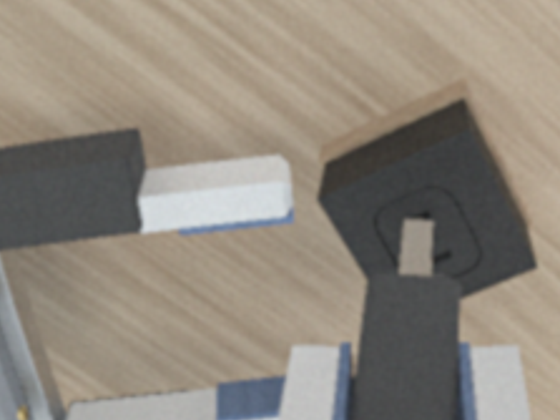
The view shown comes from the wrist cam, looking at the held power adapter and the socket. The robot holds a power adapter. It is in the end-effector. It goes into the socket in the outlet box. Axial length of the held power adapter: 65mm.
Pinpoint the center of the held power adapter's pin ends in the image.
[418, 241]
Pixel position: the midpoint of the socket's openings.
[428, 239]
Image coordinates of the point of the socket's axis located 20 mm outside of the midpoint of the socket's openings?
[430, 281]
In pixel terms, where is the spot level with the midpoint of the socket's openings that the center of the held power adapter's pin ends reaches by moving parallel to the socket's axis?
[417, 203]
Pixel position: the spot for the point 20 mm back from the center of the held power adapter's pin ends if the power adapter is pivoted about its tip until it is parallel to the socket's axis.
[419, 290]
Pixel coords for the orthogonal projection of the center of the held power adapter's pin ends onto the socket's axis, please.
[430, 279]
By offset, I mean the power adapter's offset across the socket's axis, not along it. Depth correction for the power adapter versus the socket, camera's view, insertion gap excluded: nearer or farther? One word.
farther
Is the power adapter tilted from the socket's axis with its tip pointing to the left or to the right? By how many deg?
4° right
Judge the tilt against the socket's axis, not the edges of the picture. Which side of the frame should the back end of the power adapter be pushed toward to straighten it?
Right
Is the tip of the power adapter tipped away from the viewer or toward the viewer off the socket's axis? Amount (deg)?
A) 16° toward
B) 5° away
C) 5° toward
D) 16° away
A
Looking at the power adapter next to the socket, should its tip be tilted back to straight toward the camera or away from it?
Its tip should be tilted back away from the camera.
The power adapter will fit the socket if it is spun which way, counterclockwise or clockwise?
counterclockwise
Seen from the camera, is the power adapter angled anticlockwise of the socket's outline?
No
